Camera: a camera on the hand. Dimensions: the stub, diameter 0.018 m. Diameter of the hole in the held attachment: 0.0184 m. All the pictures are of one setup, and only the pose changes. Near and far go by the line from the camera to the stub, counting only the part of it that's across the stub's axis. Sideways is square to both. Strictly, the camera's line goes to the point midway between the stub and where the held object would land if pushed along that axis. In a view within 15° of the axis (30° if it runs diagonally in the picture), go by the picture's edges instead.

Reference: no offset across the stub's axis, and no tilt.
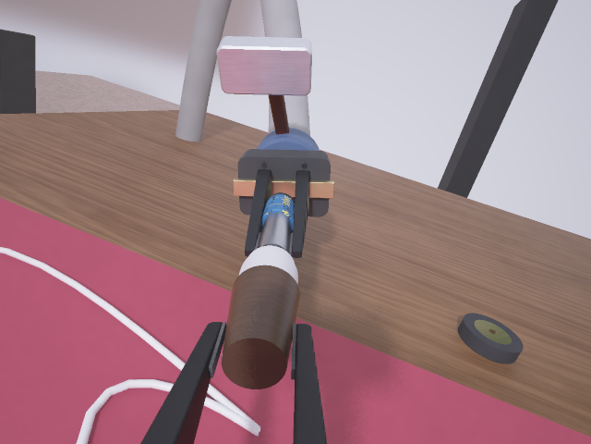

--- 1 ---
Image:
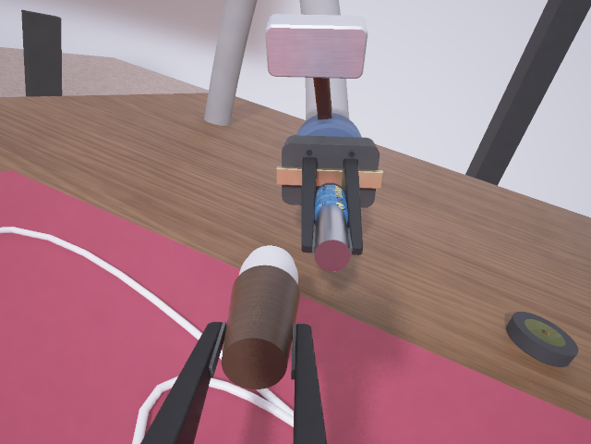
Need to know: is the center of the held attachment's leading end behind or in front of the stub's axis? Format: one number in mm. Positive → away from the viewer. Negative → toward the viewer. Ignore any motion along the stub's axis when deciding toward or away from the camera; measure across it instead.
10.3

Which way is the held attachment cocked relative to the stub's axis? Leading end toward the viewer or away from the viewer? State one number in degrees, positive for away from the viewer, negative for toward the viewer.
3
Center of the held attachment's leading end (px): (270, 267)
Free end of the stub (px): (332, 255)
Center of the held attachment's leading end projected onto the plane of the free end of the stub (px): (270, 266)

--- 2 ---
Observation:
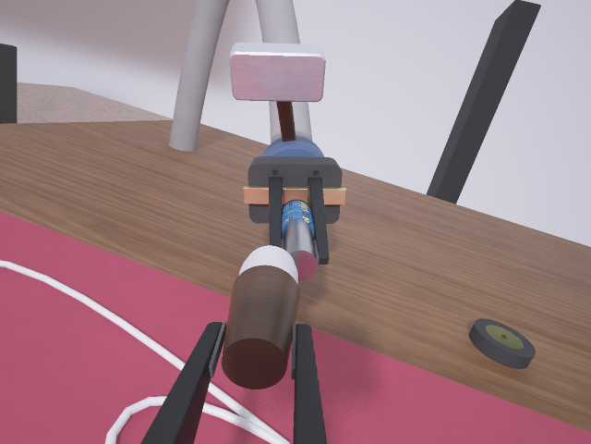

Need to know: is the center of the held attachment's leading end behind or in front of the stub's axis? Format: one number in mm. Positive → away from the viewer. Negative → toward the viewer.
-0.3

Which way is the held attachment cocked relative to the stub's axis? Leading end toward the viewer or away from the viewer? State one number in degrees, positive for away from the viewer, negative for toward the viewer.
-2
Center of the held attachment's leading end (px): (270, 267)
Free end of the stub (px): (300, 266)
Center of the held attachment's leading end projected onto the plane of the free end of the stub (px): (270, 265)

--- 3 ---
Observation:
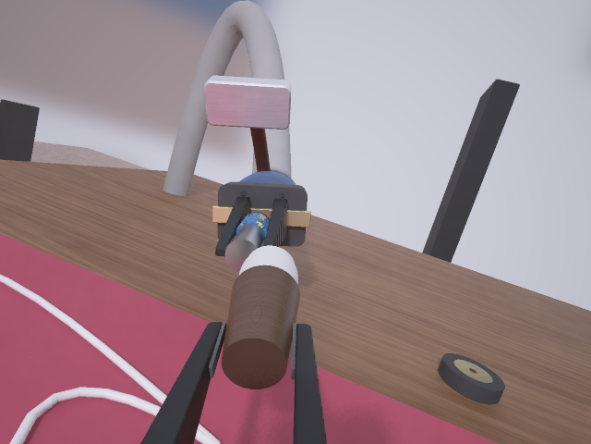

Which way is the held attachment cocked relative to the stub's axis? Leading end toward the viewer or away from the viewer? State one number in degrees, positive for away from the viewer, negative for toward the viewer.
-11
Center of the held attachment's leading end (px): (270, 267)
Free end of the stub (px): (241, 255)
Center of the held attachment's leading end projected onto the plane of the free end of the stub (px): (271, 261)

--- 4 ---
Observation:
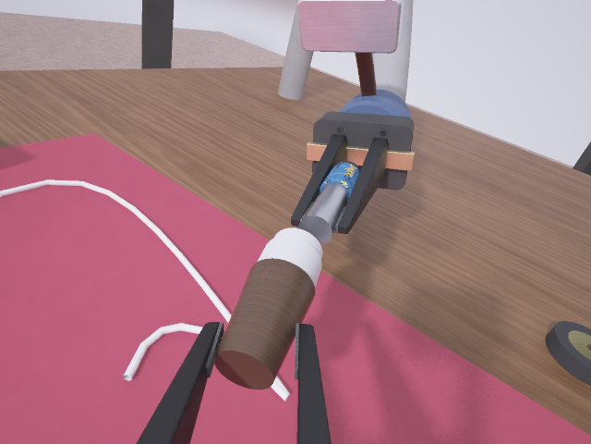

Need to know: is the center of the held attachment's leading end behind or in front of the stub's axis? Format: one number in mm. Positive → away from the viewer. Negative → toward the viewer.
5.3

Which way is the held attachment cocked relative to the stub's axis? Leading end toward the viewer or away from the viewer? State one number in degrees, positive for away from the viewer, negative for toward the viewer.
-7
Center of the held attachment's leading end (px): (297, 248)
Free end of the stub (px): (315, 231)
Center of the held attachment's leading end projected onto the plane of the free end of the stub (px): (305, 235)

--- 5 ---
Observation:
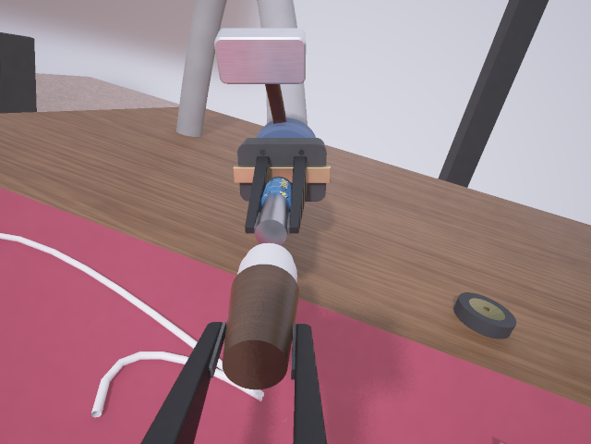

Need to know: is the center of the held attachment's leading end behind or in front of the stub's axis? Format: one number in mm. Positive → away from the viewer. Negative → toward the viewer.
4.7

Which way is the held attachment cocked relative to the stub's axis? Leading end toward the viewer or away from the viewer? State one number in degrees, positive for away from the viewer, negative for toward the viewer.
-1
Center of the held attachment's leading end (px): (269, 265)
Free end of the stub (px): (270, 234)
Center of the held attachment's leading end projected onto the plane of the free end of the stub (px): (273, 242)

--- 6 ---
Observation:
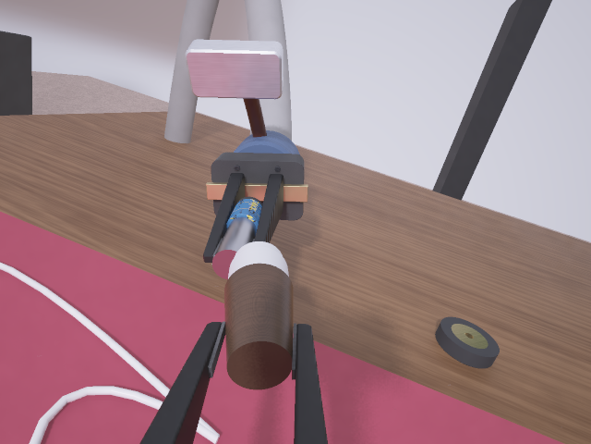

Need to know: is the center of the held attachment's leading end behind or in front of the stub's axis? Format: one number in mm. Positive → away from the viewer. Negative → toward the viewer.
-10.0

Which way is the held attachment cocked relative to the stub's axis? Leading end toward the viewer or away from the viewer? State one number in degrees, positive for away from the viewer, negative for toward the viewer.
-1
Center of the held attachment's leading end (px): (258, 263)
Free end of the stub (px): (229, 264)
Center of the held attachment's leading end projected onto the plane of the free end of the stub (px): (260, 256)

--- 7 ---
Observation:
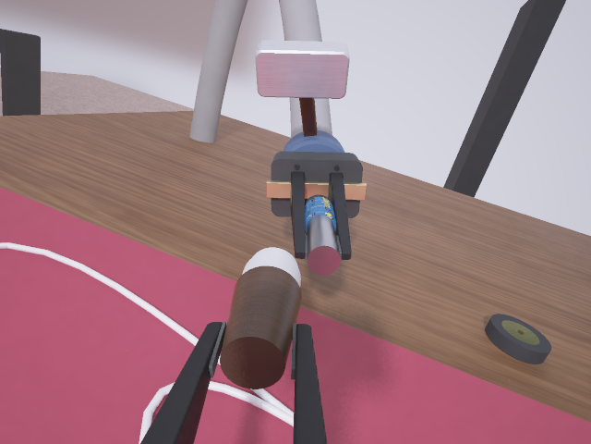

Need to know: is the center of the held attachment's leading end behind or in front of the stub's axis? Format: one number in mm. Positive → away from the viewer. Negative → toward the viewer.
-0.9

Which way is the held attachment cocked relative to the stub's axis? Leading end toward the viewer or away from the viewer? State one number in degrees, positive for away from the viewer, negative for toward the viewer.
1
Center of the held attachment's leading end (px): (273, 269)
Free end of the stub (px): (323, 260)
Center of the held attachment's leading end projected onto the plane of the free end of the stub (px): (275, 258)
